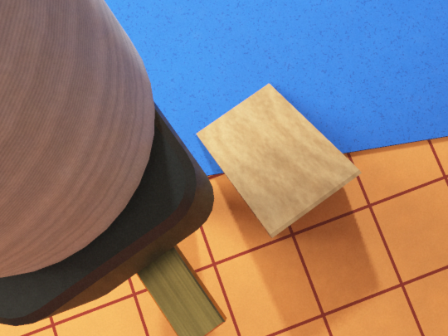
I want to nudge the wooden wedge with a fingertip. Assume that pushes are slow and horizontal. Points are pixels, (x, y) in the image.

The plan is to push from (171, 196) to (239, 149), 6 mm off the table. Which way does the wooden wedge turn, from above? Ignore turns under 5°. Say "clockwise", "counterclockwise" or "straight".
clockwise
